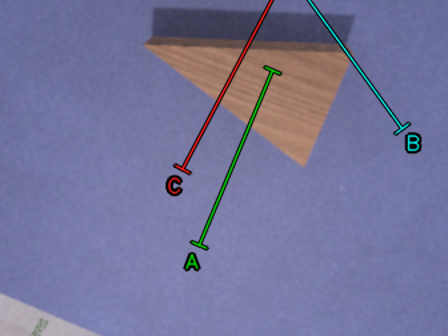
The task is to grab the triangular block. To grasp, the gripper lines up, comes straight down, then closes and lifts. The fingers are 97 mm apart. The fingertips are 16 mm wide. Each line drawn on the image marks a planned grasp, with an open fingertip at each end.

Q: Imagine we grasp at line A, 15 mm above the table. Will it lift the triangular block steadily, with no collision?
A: No
